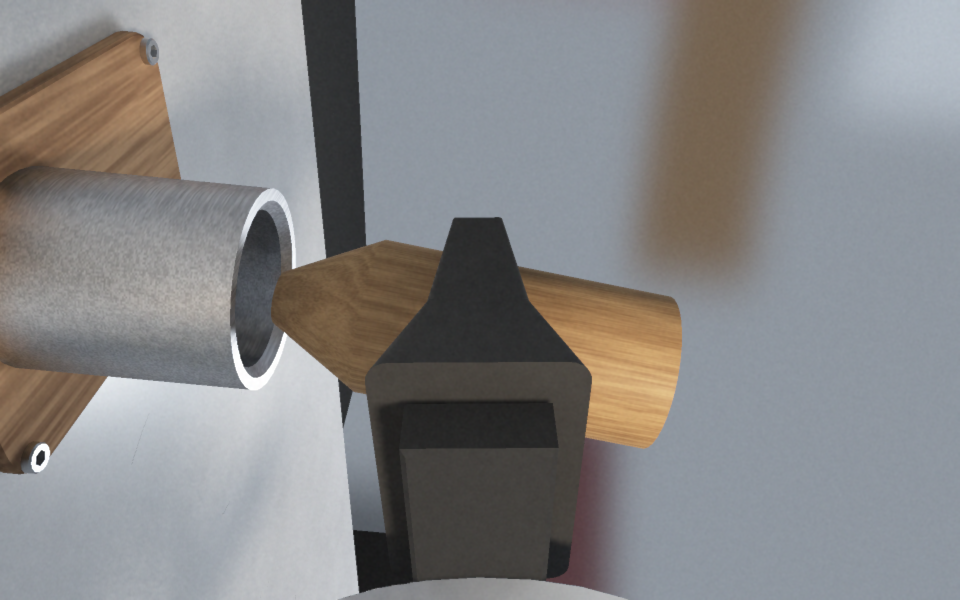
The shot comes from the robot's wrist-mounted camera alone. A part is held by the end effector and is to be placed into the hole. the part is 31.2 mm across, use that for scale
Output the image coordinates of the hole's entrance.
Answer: [267, 289]
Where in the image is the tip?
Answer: [280, 297]
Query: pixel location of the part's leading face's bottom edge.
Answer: [275, 323]
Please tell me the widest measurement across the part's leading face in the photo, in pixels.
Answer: 54
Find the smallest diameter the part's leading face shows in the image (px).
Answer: 15
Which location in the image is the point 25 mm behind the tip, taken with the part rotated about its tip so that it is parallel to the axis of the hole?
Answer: [404, 309]
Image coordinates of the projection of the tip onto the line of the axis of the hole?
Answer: [281, 290]
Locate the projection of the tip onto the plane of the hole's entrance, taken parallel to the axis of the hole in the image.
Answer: [266, 296]
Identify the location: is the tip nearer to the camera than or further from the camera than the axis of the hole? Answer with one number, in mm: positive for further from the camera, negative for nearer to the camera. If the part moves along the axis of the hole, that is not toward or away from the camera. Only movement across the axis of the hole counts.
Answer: -0.1
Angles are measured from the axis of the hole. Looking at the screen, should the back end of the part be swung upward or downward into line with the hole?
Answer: upward
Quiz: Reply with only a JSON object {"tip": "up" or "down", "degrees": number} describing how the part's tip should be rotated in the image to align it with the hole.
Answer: {"tip": "down", "degrees": 6}
